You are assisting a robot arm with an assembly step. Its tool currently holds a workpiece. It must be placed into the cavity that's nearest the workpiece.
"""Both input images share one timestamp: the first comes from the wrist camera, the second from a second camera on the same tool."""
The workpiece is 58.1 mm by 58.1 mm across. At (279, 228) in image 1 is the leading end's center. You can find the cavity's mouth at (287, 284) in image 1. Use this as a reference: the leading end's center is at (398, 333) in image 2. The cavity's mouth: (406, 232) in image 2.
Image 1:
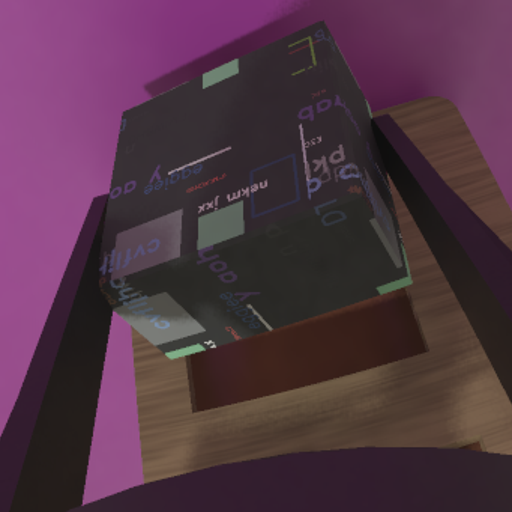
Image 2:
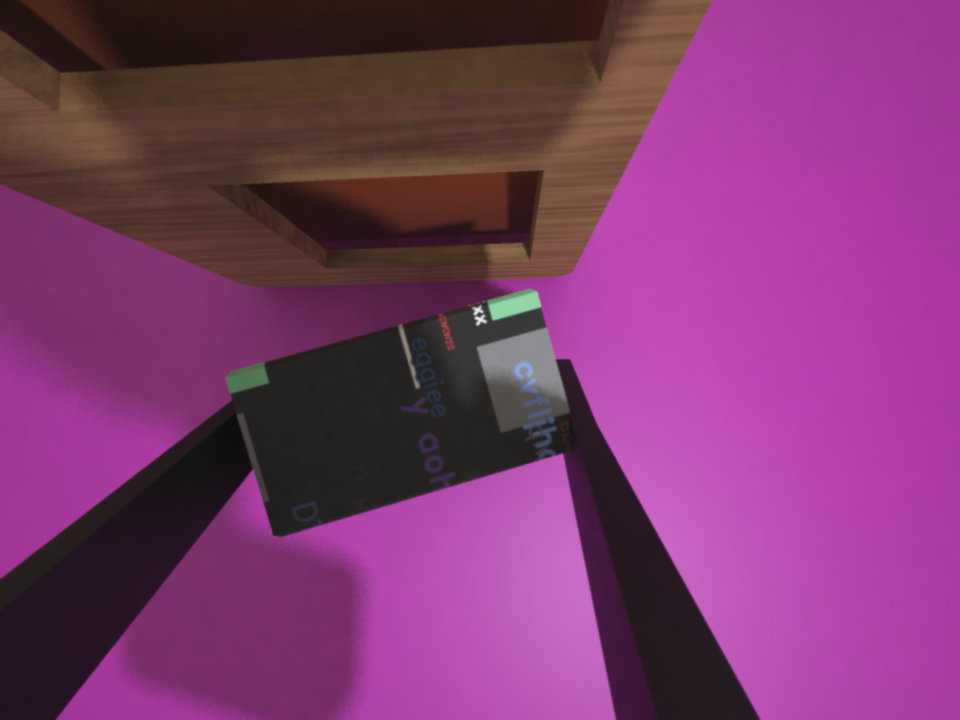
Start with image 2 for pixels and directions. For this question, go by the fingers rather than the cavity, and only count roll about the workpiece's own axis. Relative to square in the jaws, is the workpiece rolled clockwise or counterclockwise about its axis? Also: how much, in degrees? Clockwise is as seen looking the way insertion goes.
7° clockwise
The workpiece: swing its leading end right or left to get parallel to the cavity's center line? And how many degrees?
15° right
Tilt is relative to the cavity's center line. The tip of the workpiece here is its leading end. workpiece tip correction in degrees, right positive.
15
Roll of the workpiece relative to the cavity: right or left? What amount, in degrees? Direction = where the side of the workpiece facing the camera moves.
6° right
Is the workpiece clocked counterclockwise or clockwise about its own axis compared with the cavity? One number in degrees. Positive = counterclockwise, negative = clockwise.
-6
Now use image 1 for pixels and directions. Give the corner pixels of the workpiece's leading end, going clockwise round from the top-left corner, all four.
(185, 186), (367, 111), (408, 284), (176, 356)
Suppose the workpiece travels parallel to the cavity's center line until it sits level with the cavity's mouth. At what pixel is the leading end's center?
(295, 278)
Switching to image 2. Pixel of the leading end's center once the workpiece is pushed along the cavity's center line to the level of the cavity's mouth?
(397, 234)
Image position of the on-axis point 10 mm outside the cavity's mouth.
(407, 273)
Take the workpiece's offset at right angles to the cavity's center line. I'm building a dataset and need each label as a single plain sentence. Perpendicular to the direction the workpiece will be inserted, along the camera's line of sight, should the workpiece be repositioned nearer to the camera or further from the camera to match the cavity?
It should be repositioned nearer to the camera.
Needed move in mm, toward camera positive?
2 mm
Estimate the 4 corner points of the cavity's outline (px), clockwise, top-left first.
(206, 185), (544, 170), (529, 261), (326, 268)
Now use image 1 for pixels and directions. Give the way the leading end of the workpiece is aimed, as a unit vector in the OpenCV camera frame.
[0.50, 0.65, 0.56]
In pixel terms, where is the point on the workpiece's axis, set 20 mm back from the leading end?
(240, 176)
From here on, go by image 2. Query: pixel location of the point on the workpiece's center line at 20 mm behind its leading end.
(421, 414)
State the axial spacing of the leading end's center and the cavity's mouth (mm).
24
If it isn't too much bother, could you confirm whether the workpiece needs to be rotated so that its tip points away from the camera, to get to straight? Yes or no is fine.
Yes
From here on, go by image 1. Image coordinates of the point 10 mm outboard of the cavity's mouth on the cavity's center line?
(280, 265)
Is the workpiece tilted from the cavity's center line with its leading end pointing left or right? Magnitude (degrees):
14° right
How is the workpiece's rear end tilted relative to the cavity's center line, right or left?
left
